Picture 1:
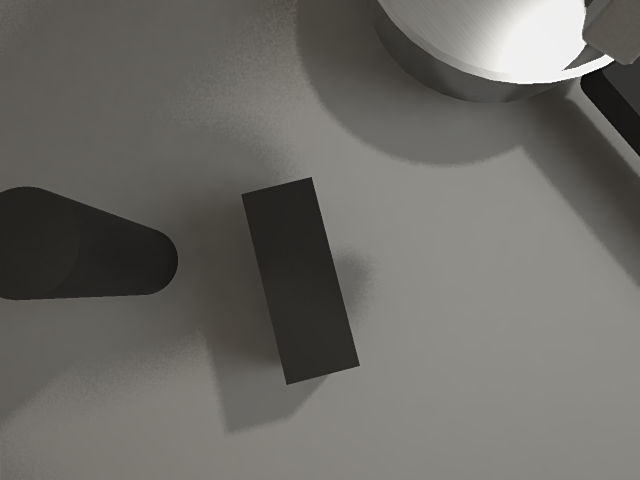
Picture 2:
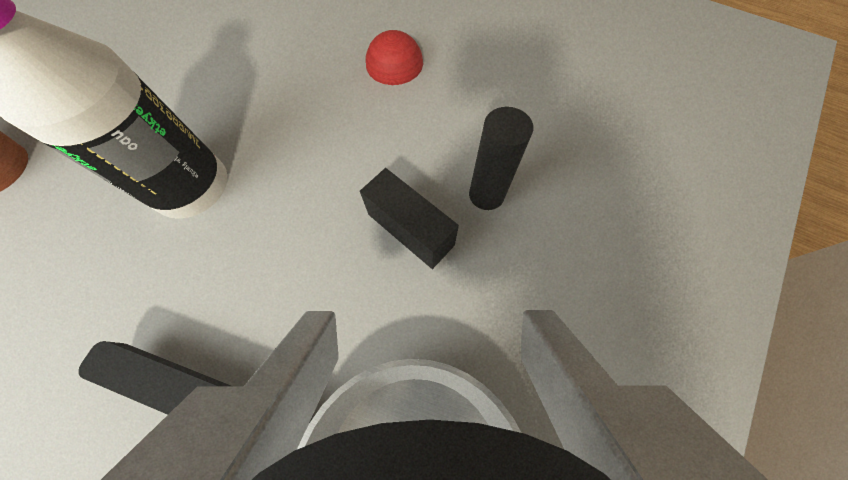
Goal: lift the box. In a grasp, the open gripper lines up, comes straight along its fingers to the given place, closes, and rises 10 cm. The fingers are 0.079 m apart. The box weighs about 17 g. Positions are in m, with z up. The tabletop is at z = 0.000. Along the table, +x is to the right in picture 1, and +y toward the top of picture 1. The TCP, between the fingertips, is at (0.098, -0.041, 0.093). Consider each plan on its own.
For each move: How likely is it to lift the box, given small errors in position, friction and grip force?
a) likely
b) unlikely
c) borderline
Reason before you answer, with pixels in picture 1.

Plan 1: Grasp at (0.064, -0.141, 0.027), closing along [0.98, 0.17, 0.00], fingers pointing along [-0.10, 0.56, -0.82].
Open fingertips: (208, 343) and (415, 305)
Their height above the table: 0.027 m
Way in: clear.
The fingers overlap it by 0.019 m from their tips.
Width at the pads: 0.027 m
Once gripped, the pads press on it head-on.
Weight: about 17 g
Center of mass: (301, 279)
The pads can hold that.
Answer: a

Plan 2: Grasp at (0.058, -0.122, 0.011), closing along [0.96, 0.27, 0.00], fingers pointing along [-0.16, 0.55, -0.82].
Open fingertips: (206, 300) and (389, 248)
Their height above the table: 0.011 m
Way in: clear.
The fingers overlap it by 0.041 m from their tips.
Width at the pads: 0.026 m
Once gripped, the pads press on it head-on.
Weight: about 17 g
Center of mass: (301, 279)
The pads can hold that.
Answer: a

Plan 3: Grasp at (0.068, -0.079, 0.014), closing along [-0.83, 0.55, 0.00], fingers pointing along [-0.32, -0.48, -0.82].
Open fingertips: (246, 119) and (403, 221)
Their height above the table: 0.014 m
Way in: clear.
Between the pads: nothing. They close 0.001 m to the side of it.
Answer: b

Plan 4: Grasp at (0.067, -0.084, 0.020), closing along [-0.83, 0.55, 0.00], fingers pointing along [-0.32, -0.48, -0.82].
Open fingertips: (240, 127) and (402, 232)
Their height above the table: 0.020 m
Way in: clear.
The fingers overlap it by 0.008 m from their tips.
They only catch its edge, so the first finger pushes it aside.
Answer: b

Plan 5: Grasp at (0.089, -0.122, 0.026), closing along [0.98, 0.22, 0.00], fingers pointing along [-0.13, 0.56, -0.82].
Open fingertips: (277, 295) and (476, 249)
Their height above the table: 0.026 m
Way in: a finger hits the box at (280, 358).
Answer: b
